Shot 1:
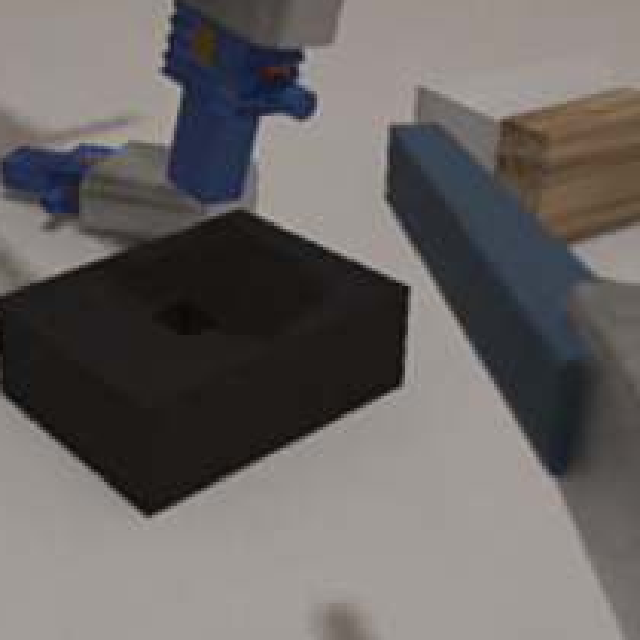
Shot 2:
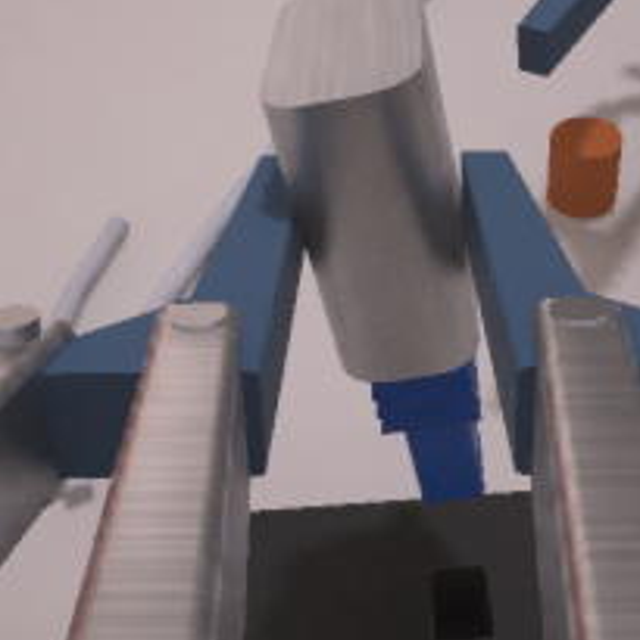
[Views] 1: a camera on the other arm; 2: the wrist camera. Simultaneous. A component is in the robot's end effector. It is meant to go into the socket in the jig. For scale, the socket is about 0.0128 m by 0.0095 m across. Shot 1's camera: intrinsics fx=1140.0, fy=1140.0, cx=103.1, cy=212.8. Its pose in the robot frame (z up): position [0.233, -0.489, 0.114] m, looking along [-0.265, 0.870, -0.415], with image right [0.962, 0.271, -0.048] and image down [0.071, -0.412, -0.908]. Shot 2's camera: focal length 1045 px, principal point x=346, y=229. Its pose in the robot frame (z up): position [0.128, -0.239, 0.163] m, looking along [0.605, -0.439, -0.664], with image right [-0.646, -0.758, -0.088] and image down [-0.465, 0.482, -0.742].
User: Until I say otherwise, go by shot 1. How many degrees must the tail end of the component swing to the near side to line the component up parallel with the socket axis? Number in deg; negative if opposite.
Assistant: -2
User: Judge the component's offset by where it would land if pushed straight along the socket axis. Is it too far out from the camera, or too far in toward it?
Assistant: Too far in toward the camera, 4.1 mm.
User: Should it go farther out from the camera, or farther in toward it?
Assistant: Farther out from the camera, 4.1 mm.
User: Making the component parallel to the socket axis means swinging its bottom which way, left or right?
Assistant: right
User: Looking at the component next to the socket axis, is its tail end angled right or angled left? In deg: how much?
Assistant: 12 degrees right
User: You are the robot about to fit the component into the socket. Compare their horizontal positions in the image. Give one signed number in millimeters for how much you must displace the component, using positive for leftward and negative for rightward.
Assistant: +3.6 mm
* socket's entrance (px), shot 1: x=185, y=316
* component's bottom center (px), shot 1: x=202, y=188
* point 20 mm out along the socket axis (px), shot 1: x=183, y=223
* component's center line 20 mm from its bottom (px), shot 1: x=225, y=86
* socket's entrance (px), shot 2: x=460, y=601
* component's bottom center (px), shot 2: x=452, y=469
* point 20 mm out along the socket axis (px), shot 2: x=458, y=534
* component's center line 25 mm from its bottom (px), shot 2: x=421, y=342
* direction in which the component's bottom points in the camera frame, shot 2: [0.23, 0.82, 0.53]
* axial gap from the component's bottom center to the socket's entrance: 29.0 mm
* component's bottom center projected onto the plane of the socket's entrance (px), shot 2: x=456, y=570
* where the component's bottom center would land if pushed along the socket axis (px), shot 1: x=204, y=326
